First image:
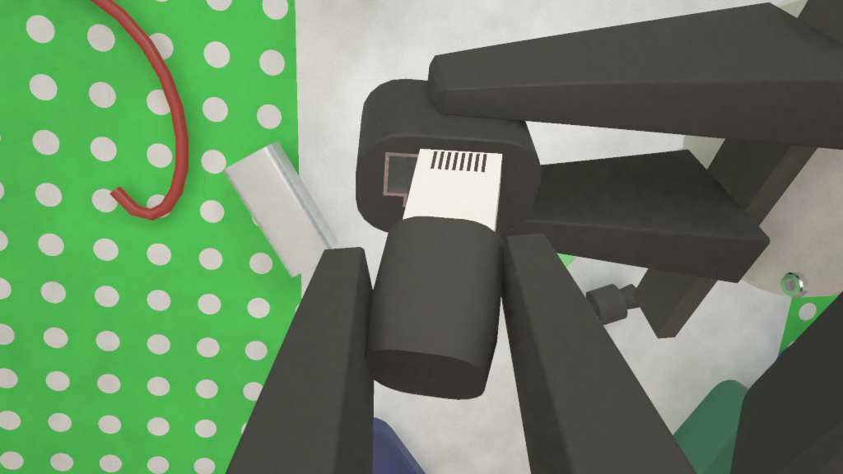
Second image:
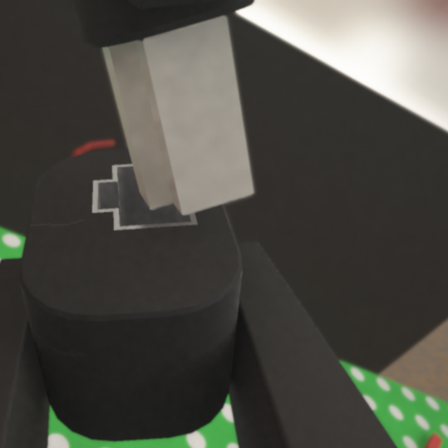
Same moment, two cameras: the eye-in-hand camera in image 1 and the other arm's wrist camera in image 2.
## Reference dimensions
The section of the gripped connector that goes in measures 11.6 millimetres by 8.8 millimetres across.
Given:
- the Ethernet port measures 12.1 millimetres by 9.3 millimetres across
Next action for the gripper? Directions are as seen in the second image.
Swing the gripped connector's back end 12° right and 10° to the near side, pivoting on its leading end. Turn it 9° clockwise, as seen from its back end. Shift the gripped connector 0.0049 m left and 0.0040 m to the far side. Then slide it straight in.
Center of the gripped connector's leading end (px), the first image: (461, 166)
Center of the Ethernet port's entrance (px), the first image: (426, 176)
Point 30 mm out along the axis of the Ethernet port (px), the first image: (437, 337)
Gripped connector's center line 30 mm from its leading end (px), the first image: (428, 359)
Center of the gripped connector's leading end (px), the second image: (199, 186)
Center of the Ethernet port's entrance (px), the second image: (150, 192)
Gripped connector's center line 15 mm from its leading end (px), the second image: (165, 24)
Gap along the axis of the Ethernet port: 0.0031 m
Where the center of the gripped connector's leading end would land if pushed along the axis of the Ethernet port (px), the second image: (198, 212)
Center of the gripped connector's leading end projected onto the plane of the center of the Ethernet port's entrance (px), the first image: (459, 154)
